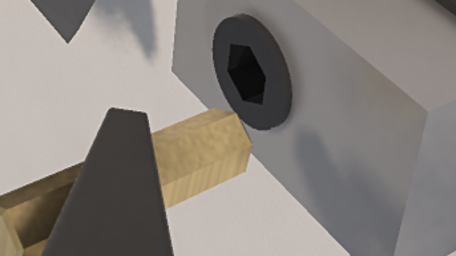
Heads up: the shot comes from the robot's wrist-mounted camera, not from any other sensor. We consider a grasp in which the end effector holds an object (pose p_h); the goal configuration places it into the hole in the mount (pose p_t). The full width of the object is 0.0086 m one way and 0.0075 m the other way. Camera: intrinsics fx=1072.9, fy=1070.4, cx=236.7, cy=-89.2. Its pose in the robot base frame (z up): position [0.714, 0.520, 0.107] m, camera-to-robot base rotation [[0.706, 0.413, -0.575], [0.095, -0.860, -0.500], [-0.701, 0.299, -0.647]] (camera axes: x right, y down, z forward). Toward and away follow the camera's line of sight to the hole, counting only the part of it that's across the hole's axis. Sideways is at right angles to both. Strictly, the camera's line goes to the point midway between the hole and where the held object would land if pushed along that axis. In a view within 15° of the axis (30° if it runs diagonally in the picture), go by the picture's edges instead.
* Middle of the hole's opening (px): [246, 74]
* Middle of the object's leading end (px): [232, 138]
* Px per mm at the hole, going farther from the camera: 3.9
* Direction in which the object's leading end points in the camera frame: [0.75, -0.20, 0.63]
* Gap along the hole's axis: 8.9 mm
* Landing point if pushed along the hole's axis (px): [289, 114]
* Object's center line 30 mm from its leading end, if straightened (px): [4, 234]
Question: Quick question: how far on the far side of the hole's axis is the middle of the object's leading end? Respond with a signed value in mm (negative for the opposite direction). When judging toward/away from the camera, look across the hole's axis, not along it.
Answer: -6.4
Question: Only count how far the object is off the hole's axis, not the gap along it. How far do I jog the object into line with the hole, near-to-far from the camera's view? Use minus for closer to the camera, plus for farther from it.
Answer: +6.4 mm
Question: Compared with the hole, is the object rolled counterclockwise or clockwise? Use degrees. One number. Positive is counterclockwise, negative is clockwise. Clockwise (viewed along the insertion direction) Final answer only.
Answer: -3
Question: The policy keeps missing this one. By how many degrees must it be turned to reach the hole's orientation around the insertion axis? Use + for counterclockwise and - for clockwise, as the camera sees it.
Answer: 3°
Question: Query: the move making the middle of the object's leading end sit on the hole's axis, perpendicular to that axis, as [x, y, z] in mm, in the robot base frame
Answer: [-9.2, -0.2, -1.5]
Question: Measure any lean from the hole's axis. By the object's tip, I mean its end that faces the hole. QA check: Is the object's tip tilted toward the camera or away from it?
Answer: The tip is tilted 6° away from the camera.
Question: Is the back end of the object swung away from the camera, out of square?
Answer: No
